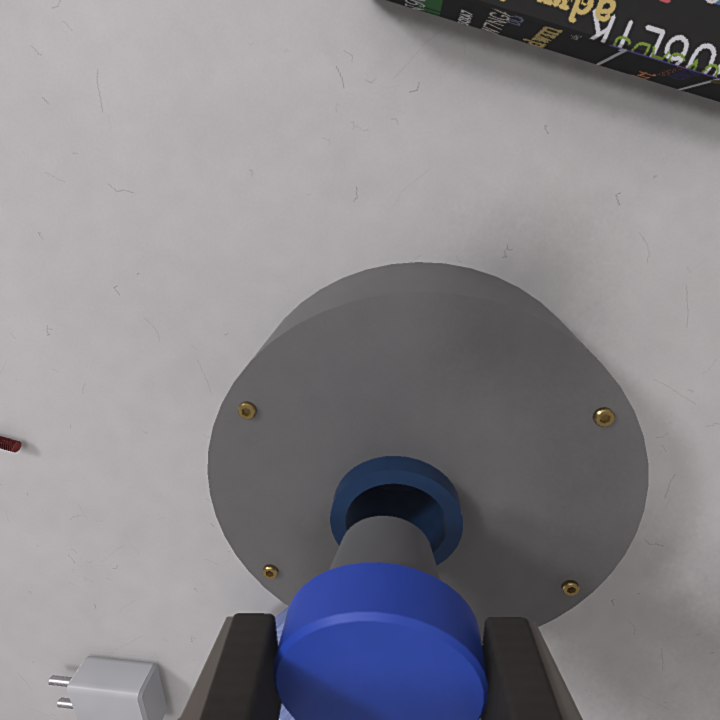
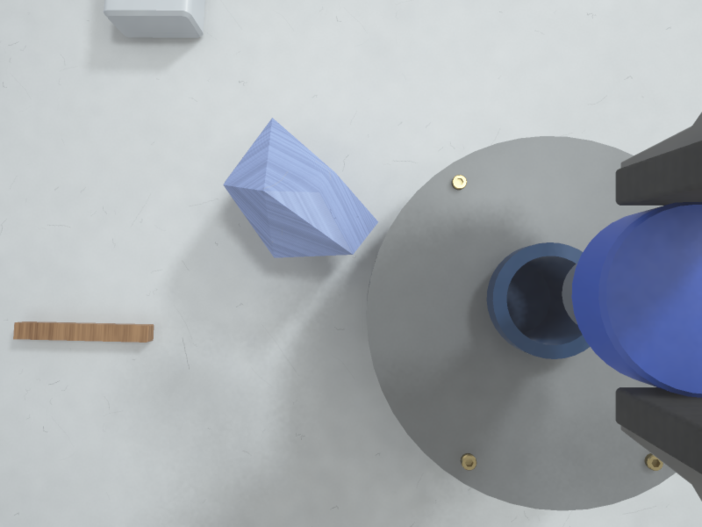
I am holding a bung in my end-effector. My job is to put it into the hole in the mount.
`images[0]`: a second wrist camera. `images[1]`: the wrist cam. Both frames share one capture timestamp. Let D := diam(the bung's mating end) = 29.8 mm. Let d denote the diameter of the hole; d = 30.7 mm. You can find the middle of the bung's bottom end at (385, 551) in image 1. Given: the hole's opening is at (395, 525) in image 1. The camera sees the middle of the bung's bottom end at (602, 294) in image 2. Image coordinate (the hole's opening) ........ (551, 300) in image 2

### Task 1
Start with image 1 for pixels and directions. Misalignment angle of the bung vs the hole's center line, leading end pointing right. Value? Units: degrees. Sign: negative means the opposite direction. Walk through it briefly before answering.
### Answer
Leading end at (385, 551)
30 mm back along its center line: (379, 664)
If it were straight, that would be at (379, 664)
The difference has a component of 0.0 px right
At about 4.95 px/mm, that's 0.0 / 4.95 = 0.0 mm
Its rear end leans asin(0.0 / 30) = 0° that way
Answer: 0
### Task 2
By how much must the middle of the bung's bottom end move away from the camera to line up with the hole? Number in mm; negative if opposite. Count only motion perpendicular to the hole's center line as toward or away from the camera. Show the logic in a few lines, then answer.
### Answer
Image 1: leading end at (385, 551), hole at (395, 525)
Image 2: leading end at (602, 294), hole at (551, 300)
Let g be the gap along the axis, d the offset away from image 1's camera, and s the offset to the right in image 1
s ≈ -2.4 mm
In image 1 it looks 6.7 mm out along the axis: 0.67 g + 0.74 d + 0.01 s = 6.7
In image 2 it looks 13.4 mm out along the axis: 0.42 g - 0.91 d + 0.04 s = 13.4
Solving: g = 17.5 mm, d = -6.8 mm
Answer: 6.8
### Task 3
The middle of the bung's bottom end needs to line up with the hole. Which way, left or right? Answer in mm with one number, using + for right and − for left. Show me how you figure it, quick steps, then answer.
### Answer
Leading end at (385, 551), hole at (395, 525)
Gap along the axis ≈ 17.5 mm
Pushed straight in, it lands at (388, 506)
Its miss has a component of 8.0 px left
Scale that way ≈ 3.36 px/mm
Offset = 8.0 / 3.36 = 2.4 mm
Answer: 2.4
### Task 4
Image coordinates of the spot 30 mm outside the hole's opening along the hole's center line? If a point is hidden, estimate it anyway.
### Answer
(392, 613)
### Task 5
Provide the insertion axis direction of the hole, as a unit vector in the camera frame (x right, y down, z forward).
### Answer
[0.09, -0.39, 0.92]
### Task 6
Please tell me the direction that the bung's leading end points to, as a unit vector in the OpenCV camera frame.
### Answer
[0.09, -0.39, 0.92]
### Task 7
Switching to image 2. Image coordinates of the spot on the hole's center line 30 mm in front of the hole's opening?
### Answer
(603, 303)
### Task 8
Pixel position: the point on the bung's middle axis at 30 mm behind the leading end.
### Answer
(681, 297)
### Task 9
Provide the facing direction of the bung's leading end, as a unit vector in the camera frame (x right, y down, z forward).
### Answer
[0.04, 0.07, 1.00]
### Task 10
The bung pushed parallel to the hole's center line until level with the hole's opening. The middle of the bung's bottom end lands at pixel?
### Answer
(572, 293)
